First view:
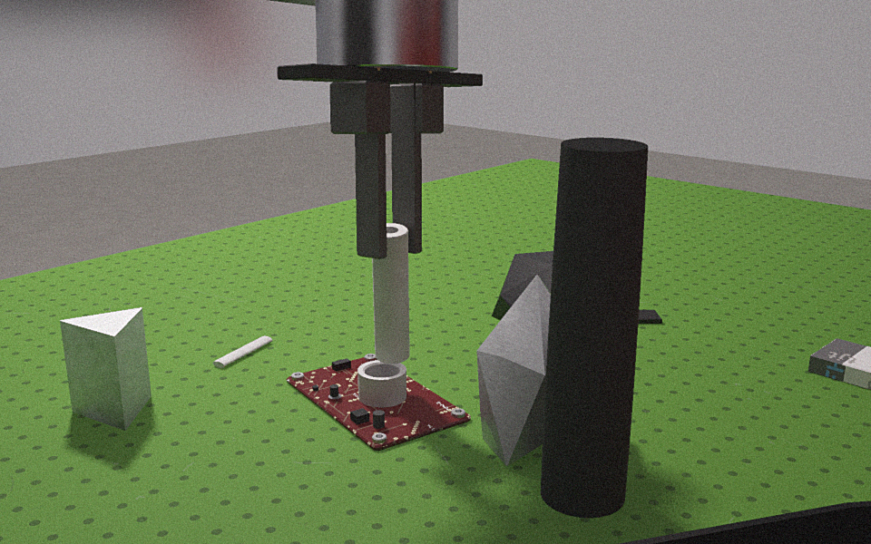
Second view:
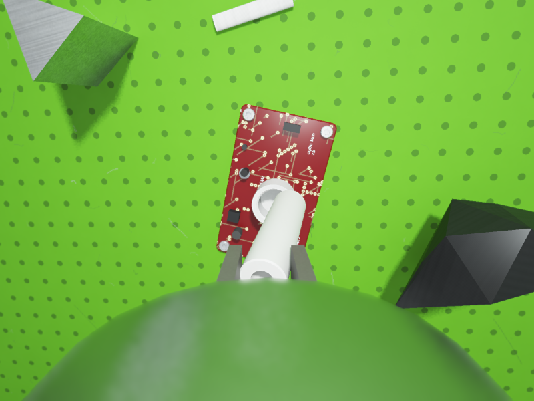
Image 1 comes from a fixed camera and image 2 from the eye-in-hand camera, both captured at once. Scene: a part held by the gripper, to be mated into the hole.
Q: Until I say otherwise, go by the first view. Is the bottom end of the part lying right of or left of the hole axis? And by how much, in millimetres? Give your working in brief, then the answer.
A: Leading end at (392, 354), hole at (382, 369)
Gap along the axis ≈ 4.7 mm
Pushed straight in, it lands at (392, 363)
Its miss has a component of 10.4 px right
Scale that way ≈ 1.93 px/mm
Offset = 10.4 / 1.93 = 5.4 mm
Answer: Right, 5.4 mm
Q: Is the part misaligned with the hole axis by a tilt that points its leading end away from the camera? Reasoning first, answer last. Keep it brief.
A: If it were straight, the part would be seen about 67° from end-on
It's seen about 59° from end-on
Its tail end leans 67 - 59 = 8° towards the camera, so its leading end points away from the camera
Answer: Yes
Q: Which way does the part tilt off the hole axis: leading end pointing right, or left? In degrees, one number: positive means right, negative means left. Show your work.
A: Leading end at (392, 354)
50 mm back along its center line: (390, 268)
If it were straight, that would be at (391, 263)
The difference has a component of 0.9 px left
At about 2.0 px/mm, that's 0.9 / 2.0 = 0.4 mm
Its tail end leans asin(0.4 / 50) = 0° that way
Answer: 0
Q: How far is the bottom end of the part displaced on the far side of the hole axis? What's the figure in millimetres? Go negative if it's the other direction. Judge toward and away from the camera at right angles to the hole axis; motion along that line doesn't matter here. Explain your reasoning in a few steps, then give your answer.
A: The first view: leading end at (392, 354), hole at (382, 369)
The second view: leading end at (289, 205), hole at (273, 205)
Let g be the gap along the axis, d the offset away from the first view's camera, and s the offset to the right in the first view
s ≈ 5.4 mm
In the first view it looks 7.5 mm out along the axis: 0.91 g + 0.4 d = 7.5
In the second view it looks -2.5 mm out along the axis: 0.31 g - 0.83 d + 0.46 s = -2.5
Solving: g = 4.8 mm, d = 7.8 mm
Answer: 7.8
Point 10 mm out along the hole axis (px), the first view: (381, 351)
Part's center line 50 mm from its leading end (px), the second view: (272, 251)
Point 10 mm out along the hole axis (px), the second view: (272, 211)
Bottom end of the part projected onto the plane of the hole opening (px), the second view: (289, 202)
